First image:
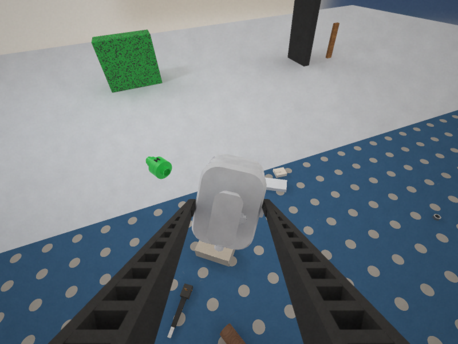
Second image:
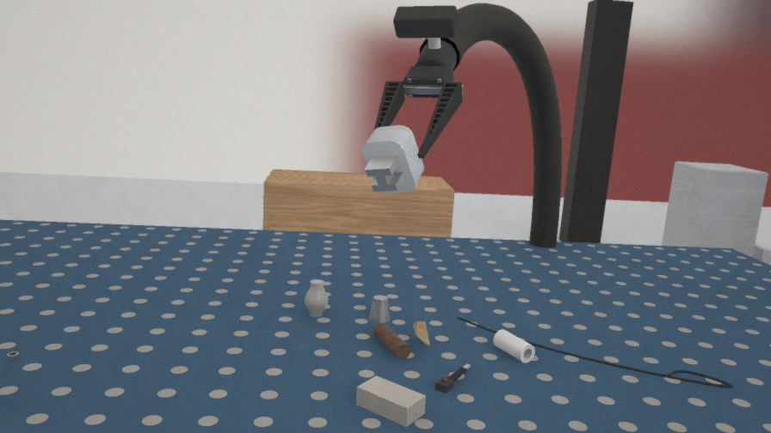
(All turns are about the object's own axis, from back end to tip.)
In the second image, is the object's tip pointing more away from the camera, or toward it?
Toward

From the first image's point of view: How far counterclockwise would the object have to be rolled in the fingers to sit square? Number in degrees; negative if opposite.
12

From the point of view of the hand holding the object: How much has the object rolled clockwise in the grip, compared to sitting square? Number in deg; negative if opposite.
12

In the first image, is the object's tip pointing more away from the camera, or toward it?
Away
